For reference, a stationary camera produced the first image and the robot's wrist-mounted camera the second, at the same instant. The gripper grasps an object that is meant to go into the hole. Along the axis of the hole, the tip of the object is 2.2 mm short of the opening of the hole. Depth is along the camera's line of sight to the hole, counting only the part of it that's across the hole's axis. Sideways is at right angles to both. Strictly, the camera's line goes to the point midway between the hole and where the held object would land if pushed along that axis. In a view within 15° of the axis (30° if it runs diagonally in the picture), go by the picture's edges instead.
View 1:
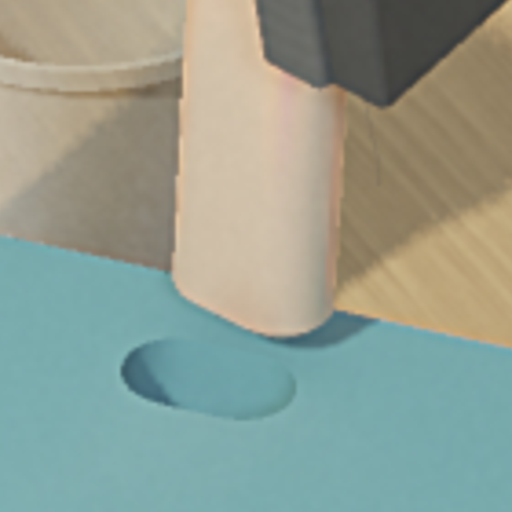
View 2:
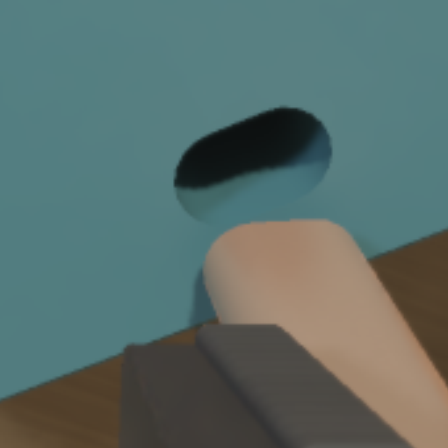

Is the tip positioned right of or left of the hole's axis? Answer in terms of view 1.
Right

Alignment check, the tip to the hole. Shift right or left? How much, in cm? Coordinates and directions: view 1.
Left, 0.32 cm

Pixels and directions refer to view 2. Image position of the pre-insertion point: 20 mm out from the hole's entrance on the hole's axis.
(303, 260)

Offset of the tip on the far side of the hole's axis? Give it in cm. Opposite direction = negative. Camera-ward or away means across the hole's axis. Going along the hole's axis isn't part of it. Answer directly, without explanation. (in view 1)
0.81

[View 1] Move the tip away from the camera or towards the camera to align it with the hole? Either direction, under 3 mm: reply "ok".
Towards

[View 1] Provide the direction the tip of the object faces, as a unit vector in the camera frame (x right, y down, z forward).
[-0.04, 0.85, 0.53]

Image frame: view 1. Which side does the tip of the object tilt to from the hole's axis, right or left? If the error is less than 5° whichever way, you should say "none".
none

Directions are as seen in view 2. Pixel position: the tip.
(278, 262)

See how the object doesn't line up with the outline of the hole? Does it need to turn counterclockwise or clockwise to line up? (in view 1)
counterclockwise

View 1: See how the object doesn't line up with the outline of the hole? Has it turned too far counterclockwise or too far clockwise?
clockwise

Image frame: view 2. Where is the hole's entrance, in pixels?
(252, 167)

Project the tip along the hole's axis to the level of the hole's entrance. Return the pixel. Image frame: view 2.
(273, 252)

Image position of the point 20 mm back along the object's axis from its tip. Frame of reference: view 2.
(332, 367)

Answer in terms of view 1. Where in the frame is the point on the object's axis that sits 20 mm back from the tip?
(264, 90)

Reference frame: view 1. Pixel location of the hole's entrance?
(208, 379)

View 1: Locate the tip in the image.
(253, 299)

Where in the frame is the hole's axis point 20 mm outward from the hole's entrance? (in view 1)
(219, 169)

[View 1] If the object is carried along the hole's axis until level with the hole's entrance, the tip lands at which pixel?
(252, 321)
